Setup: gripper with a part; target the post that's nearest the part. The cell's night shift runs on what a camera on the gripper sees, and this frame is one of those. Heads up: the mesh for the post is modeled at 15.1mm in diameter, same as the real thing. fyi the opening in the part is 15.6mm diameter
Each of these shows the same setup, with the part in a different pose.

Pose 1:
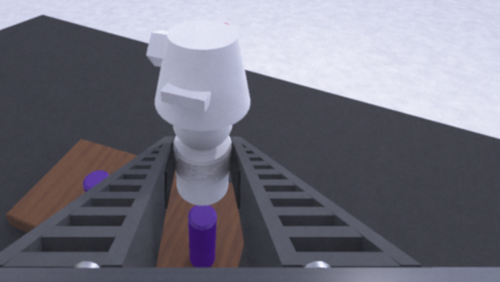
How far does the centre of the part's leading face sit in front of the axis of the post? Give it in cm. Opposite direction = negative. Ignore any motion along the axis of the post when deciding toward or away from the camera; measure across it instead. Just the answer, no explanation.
0.00
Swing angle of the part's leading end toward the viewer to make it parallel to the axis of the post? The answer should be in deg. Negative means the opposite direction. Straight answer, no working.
0
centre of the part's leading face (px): x=202, y=183
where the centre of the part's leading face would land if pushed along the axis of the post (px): x=202, y=214
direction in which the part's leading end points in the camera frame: [0.00, 0.85, 0.53]
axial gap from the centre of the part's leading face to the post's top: 2.47 cm

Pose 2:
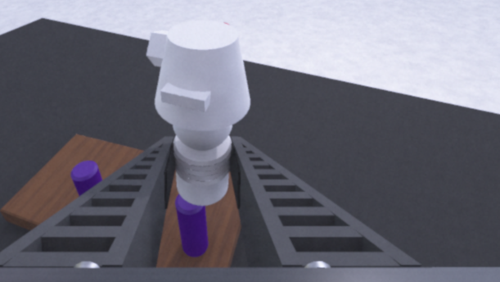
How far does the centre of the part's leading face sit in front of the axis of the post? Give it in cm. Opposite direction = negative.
0.25
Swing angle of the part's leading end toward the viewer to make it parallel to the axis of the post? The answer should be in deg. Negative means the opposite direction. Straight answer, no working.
0
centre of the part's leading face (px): x=202, y=183
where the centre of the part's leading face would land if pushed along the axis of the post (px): x=203, y=201
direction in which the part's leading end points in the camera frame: [0.00, 0.85, 0.53]
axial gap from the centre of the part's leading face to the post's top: 1.41 cm

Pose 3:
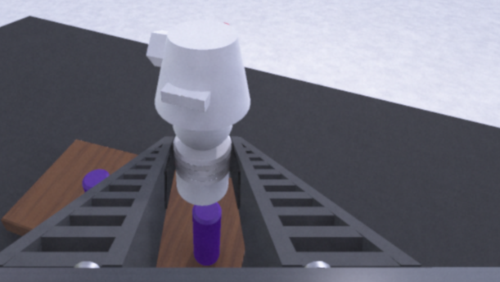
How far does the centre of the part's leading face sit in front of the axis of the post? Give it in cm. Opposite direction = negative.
-0.01
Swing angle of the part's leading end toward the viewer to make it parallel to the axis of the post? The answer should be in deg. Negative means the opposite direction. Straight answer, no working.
0
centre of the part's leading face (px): x=202, y=183
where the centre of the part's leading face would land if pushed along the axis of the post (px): x=202, y=209
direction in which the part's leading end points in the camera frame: [0.00, 0.85, 0.53]
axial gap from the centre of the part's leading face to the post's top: 2.01 cm

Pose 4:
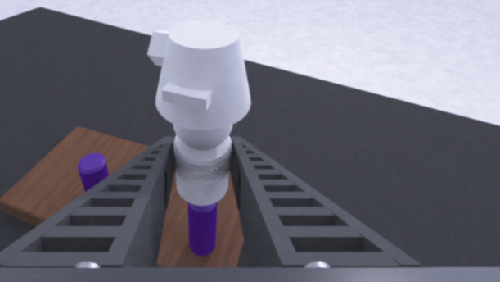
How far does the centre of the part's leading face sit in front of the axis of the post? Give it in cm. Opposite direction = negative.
0.00
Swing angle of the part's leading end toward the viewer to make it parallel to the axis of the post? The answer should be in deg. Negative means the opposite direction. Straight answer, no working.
0
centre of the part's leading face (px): x=202, y=183
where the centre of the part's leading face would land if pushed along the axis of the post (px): x=202, y=196
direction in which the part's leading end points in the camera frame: [-0.01, 0.85, 0.53]
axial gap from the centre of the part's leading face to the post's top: 1.00 cm
